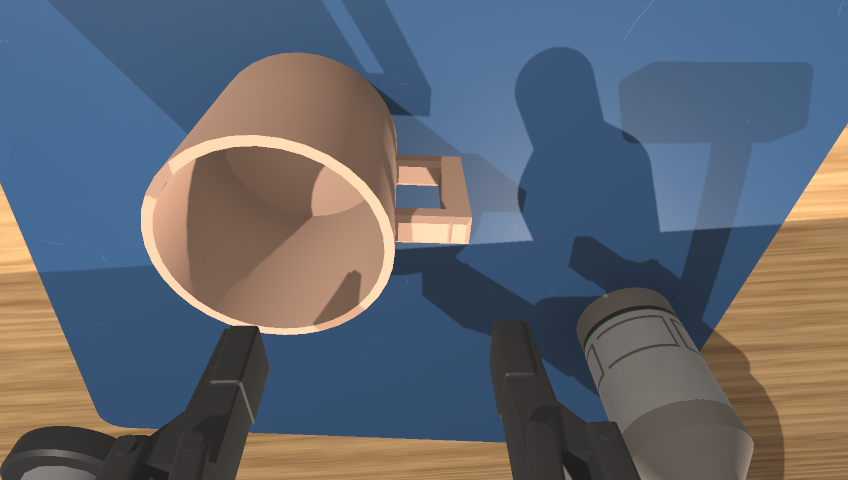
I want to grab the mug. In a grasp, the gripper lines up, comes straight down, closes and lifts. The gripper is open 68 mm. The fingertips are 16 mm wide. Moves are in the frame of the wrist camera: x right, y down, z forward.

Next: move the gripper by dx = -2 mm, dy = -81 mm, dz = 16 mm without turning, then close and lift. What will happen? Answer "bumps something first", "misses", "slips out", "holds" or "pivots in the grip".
bumps something first

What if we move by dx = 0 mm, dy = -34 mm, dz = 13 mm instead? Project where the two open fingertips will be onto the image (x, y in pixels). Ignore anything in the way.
(278, 233) and (486, 230)

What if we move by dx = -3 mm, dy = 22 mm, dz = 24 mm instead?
(276, 397) and (472, 392)
